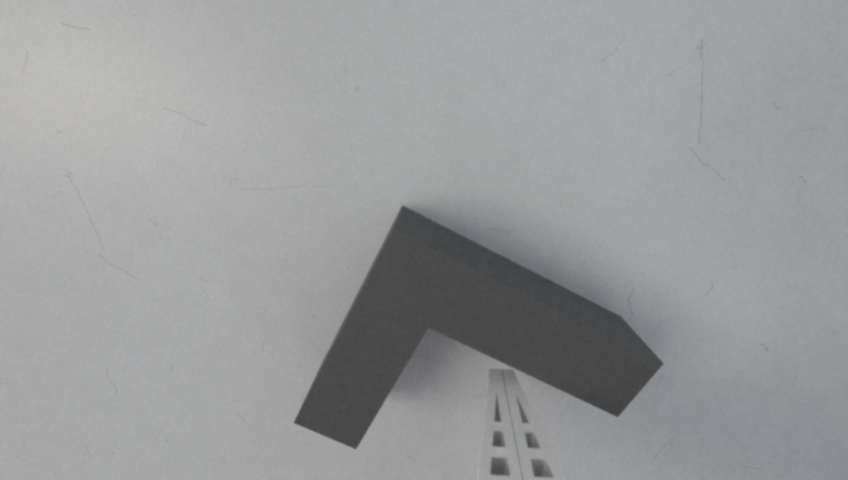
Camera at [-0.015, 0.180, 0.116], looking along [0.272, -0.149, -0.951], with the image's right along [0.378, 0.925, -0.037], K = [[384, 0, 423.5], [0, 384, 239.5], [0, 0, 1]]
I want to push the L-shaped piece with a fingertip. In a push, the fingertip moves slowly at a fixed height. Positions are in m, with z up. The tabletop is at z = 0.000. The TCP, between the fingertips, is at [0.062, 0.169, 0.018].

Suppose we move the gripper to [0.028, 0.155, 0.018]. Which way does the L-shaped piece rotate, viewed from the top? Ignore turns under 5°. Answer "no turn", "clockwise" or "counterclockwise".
no turn

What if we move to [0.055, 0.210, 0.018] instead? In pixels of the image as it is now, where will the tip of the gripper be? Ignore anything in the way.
[632, 316]
